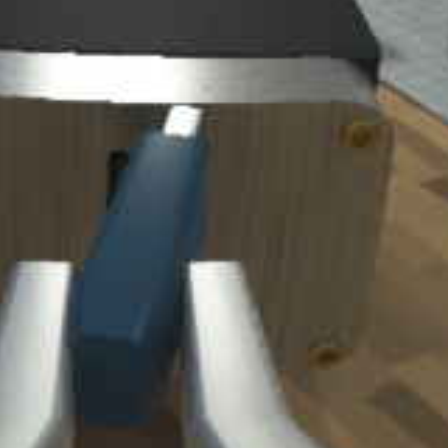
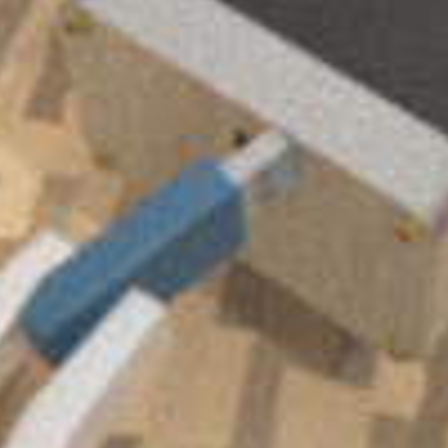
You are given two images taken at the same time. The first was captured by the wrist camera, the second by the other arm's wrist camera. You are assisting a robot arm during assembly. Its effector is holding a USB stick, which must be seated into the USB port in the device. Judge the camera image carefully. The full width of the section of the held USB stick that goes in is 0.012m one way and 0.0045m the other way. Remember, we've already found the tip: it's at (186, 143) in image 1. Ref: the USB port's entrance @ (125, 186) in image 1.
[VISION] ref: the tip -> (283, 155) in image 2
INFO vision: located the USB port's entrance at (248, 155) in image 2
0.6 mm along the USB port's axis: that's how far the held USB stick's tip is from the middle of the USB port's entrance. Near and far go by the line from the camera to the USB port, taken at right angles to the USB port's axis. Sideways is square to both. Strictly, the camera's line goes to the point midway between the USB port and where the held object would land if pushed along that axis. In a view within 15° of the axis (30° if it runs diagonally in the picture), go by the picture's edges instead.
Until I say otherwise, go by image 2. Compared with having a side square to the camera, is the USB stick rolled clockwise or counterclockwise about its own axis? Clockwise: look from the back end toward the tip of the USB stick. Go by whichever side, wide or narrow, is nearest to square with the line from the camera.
counterclockwise
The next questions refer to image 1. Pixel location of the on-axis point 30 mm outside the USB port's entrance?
(125, 320)
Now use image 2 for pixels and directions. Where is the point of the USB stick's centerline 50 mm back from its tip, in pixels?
(36, 343)
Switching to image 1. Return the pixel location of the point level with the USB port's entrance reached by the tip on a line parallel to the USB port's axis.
(186, 141)
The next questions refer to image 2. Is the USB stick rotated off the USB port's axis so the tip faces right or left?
right
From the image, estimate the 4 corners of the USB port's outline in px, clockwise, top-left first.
(234, 127), (259, 142), (261, 183), (237, 168)
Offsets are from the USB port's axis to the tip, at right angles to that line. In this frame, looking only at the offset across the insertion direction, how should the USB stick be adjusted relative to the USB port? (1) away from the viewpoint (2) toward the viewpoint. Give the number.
1
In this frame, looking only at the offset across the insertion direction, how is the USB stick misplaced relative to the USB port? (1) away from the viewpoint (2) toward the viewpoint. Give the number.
2
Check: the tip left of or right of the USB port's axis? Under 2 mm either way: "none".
right
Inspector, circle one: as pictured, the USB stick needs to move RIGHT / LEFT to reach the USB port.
Left
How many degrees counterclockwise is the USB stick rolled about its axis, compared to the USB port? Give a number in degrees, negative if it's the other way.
2.0
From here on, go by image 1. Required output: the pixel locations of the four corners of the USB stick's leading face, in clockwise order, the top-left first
(171, 105), (204, 108), (202, 179), (170, 176)
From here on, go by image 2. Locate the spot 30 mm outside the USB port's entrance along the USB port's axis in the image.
(133, 284)
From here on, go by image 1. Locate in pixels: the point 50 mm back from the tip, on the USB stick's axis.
(107, 382)
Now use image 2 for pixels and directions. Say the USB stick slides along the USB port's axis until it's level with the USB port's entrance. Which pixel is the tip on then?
(285, 153)
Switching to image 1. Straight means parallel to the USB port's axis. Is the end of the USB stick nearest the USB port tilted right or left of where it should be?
right
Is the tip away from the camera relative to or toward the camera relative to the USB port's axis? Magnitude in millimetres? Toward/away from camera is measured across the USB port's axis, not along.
toward, 7.5 mm
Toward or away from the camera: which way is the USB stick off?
Toward the camera
